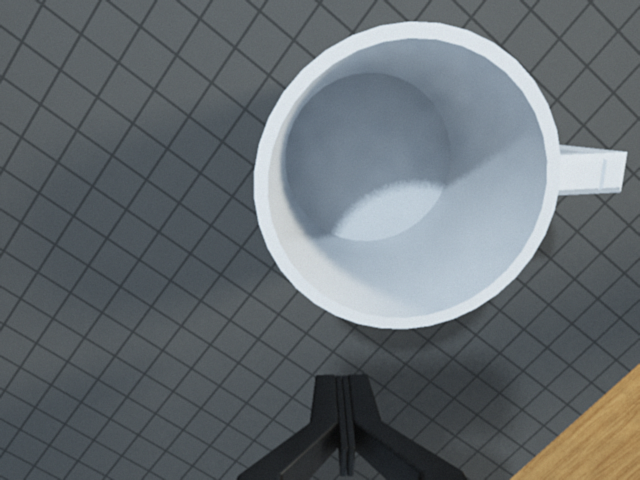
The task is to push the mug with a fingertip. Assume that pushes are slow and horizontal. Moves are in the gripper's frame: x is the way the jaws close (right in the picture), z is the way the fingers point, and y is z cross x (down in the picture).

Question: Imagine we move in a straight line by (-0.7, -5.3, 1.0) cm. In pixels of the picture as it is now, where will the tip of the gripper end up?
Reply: (322, 238)

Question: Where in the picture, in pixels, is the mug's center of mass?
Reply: (394, 168)

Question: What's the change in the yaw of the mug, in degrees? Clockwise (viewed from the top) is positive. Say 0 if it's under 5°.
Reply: 17
